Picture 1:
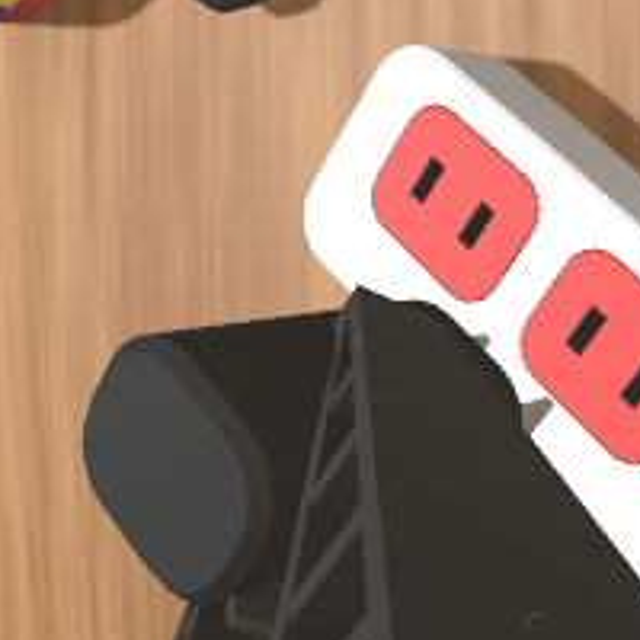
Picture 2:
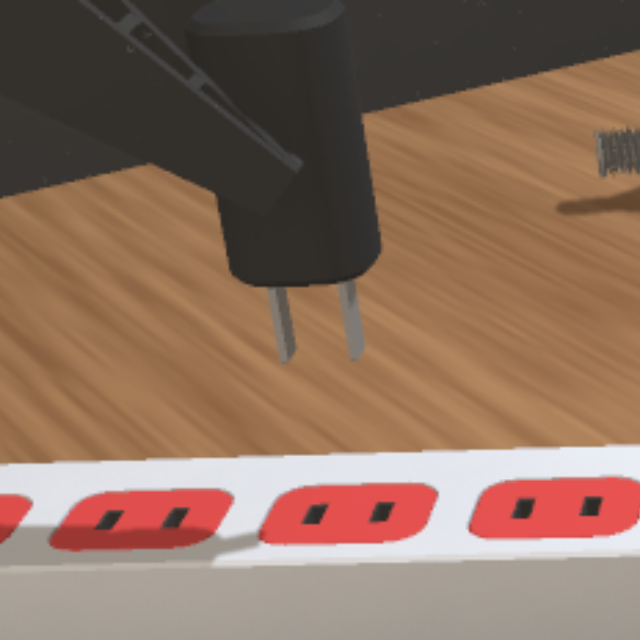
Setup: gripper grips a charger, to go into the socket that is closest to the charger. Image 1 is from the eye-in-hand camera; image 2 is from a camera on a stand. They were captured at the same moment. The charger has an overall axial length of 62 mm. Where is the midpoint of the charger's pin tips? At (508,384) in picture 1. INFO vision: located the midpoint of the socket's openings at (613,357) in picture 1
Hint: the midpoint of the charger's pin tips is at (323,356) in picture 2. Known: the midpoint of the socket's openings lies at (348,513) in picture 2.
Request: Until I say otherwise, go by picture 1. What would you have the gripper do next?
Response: It's lined up and straight, so slide it straight in.
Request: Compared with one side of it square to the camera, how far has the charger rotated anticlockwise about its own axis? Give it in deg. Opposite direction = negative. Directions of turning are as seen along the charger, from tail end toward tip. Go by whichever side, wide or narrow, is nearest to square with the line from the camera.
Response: 34.1
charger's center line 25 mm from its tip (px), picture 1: (397,414)
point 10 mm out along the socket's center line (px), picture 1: (583,365)
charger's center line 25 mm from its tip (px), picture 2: (300,223)
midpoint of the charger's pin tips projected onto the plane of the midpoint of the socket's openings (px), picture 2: (349,513)
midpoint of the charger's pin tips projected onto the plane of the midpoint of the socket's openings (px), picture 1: (612,356)
